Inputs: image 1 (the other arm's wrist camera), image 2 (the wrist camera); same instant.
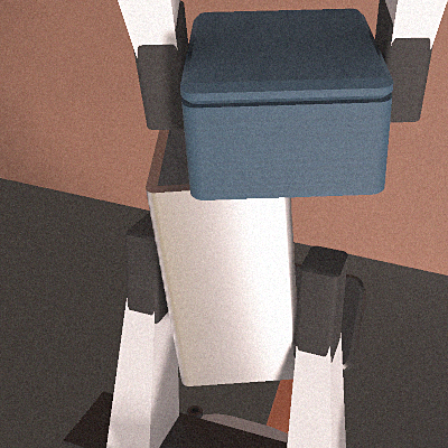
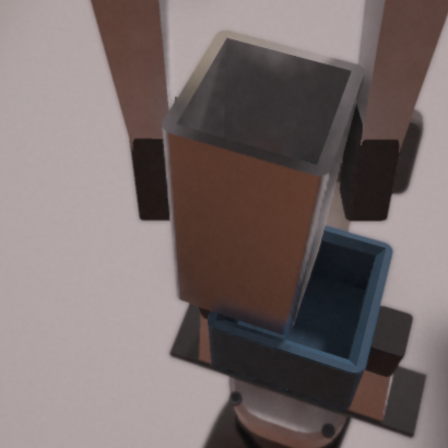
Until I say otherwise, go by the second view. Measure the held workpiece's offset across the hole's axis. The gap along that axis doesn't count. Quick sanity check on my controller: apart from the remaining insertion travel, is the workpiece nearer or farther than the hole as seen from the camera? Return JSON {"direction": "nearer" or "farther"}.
{"direction": "farther"}
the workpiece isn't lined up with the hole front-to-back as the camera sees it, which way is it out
back, away from the camera
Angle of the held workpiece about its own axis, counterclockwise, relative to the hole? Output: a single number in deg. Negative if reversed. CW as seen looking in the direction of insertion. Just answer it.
0
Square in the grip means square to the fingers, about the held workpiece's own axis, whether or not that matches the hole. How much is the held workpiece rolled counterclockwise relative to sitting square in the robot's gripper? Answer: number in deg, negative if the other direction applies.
-19
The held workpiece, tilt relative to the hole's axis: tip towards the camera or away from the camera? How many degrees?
away, 1 degree
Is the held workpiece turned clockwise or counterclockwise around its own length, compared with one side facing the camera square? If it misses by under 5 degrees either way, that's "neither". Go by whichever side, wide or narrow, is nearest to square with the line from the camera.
clockwise
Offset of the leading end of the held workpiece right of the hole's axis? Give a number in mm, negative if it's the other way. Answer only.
-14.0
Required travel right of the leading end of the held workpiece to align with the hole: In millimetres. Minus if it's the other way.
14.0
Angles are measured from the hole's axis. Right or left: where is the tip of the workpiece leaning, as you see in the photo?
left
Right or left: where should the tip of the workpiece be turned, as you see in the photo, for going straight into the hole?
right
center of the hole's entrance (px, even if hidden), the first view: [283, 146]
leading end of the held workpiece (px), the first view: [220, 149]
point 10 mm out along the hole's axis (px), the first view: [284, 182]
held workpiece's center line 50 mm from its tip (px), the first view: [238, 310]
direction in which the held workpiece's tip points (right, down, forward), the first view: [-0.05, -0.87, -0.49]
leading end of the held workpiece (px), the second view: [250, 267]
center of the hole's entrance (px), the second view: [304, 282]
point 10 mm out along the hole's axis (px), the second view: [307, 261]
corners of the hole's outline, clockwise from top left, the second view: [265, 219], [377, 251], [349, 356], [225, 316]
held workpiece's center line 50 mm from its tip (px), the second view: [264, 131]
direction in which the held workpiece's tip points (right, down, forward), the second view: [-0.06, 0.61, 0.79]
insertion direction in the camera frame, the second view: [-0.02, 0.62, 0.78]
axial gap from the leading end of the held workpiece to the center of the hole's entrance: 0.8 mm
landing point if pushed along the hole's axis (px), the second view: [250, 268]
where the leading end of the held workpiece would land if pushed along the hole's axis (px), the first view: [220, 146]
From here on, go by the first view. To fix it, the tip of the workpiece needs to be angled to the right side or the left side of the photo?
It needs to be angled to the right side.
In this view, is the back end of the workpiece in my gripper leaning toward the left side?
No
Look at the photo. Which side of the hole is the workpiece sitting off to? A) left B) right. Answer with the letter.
A
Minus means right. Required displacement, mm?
-14.2 mm
